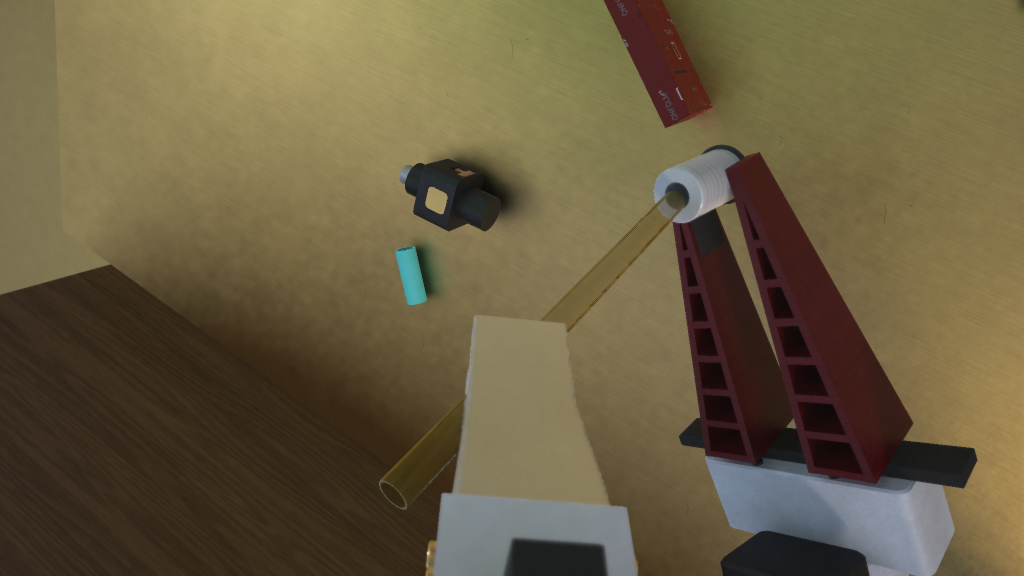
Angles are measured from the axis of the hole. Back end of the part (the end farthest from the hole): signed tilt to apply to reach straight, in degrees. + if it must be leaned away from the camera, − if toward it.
4°
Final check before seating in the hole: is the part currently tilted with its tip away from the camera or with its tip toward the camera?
It is tilted with its tip 4° away from the camera.
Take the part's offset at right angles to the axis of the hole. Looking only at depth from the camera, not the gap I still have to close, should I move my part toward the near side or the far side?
Toward the near side.
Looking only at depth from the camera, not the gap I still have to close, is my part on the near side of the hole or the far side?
It's on the far side.
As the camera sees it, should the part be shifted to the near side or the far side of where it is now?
the near side
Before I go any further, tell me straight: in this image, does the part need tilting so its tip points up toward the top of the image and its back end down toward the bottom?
No
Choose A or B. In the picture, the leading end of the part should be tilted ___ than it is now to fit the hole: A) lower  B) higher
A
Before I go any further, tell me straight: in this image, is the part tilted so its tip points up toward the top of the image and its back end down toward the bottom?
Yes
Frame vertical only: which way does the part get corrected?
Toward the top
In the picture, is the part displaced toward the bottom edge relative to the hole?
Yes
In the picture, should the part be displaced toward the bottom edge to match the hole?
No
